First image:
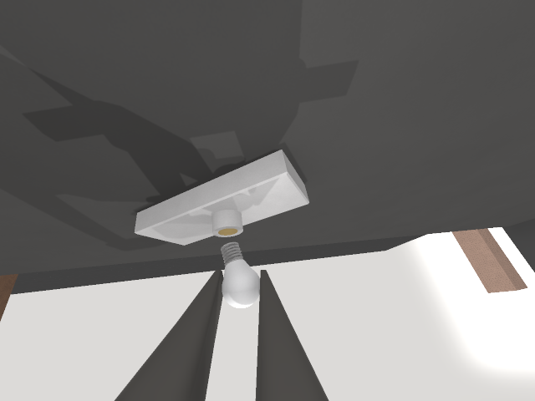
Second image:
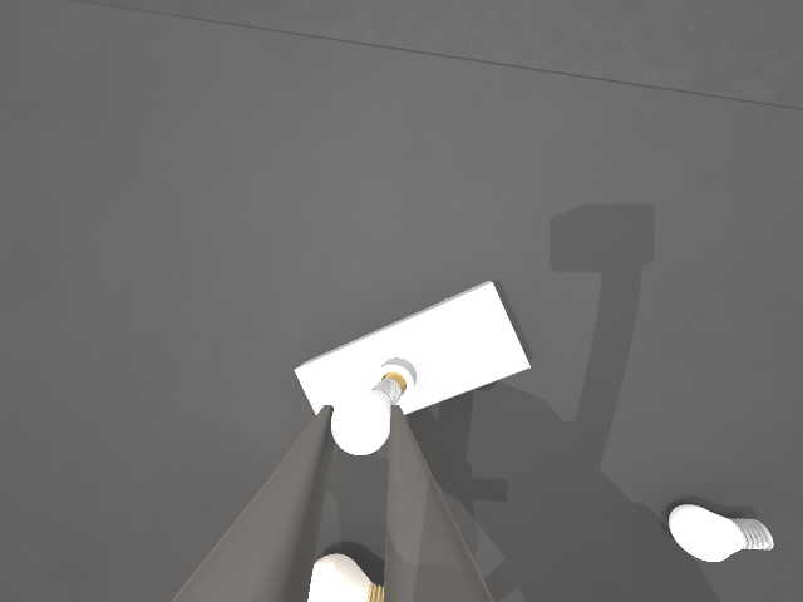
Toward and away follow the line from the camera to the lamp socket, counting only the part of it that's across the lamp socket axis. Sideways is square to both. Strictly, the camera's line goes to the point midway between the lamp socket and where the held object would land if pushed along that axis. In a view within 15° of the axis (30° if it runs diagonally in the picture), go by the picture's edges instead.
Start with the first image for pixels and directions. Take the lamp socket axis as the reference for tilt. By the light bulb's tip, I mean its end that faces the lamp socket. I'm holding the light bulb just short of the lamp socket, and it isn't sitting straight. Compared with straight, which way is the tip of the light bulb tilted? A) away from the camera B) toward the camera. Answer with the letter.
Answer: A

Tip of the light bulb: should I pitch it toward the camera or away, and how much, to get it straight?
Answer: Toward, 7°

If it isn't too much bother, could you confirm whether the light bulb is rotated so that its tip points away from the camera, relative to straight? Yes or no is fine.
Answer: Yes

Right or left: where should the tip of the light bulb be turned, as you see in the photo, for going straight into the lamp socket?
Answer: right

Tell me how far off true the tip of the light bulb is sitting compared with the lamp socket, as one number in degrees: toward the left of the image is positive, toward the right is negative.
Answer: 11°

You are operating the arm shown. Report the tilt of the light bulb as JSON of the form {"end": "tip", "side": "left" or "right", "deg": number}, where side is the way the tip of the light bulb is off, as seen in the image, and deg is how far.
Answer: {"end": "tip", "side": "left", "deg": 11}

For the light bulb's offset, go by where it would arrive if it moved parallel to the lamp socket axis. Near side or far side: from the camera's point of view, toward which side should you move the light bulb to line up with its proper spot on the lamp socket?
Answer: Near side
